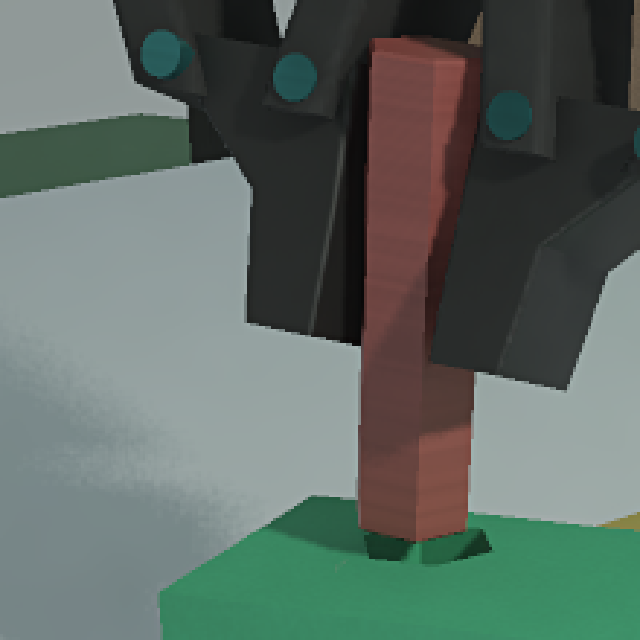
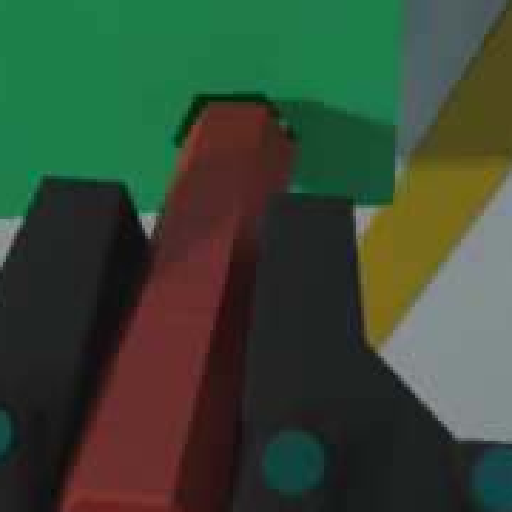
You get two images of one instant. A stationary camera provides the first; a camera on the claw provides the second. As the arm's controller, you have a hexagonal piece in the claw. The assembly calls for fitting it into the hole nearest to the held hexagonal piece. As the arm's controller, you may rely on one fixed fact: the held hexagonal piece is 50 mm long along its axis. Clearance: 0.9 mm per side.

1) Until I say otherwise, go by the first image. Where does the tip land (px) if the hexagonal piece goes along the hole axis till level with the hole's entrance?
[412, 547]
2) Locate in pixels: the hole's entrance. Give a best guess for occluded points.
[427, 543]
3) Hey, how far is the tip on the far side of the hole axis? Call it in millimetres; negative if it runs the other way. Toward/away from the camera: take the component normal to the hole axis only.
-1.2
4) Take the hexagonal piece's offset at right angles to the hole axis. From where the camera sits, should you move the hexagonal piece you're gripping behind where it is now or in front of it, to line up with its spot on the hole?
Behind
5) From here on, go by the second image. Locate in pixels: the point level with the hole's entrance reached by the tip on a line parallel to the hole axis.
[241, 126]
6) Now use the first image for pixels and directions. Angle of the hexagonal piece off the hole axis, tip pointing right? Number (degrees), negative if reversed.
-4.2
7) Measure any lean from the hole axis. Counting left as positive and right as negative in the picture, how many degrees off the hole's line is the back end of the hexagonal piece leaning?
-4.2°
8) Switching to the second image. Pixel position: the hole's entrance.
[235, 138]
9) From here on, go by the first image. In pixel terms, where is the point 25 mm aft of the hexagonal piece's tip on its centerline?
[420, 297]
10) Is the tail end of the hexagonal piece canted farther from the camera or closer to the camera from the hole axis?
closer
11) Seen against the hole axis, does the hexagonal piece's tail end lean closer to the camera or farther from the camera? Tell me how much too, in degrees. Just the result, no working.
5.0 degrees closer
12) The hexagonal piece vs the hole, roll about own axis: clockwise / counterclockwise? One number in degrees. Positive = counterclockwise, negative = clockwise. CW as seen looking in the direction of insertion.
-2.6
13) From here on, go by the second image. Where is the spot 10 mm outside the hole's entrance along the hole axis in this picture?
[230, 193]
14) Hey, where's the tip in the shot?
[240, 142]
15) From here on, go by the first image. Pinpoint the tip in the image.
[411, 520]
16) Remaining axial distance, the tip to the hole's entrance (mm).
3.1 mm
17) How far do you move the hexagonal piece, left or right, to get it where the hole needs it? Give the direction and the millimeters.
1.7 mm right
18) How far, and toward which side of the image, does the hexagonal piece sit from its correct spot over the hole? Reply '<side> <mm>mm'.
left 1.7mm
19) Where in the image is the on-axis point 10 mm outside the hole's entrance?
[424, 455]
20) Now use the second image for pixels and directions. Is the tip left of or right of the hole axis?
right
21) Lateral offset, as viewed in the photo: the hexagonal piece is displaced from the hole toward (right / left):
Right
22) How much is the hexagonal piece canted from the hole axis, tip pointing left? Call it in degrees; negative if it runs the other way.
-6.2
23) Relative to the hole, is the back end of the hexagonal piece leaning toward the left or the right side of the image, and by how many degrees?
Toward the left side, 6.2 degrees
